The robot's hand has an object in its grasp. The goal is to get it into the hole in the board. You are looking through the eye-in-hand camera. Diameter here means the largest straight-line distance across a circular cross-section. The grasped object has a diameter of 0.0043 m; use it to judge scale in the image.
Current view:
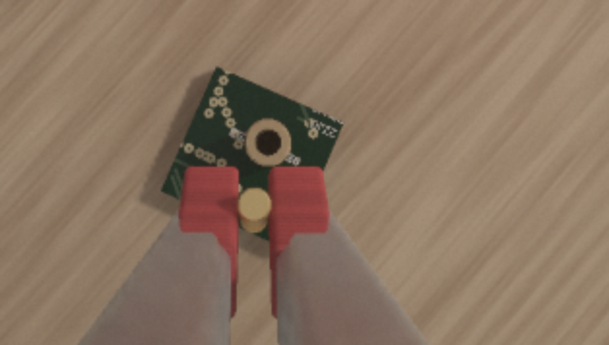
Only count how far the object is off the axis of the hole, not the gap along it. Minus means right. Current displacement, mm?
1.0 mm

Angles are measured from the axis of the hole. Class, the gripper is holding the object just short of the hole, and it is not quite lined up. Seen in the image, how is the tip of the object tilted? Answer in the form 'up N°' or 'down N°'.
down 6°

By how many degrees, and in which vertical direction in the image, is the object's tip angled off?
6° down

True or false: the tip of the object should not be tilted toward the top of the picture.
False

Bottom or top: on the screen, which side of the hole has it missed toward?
bottom

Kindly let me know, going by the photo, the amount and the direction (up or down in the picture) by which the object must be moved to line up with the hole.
Up, 12.7 mm

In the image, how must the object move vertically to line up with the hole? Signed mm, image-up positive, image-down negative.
+12.7 mm

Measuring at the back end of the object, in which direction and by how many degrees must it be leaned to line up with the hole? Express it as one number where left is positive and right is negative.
+2°
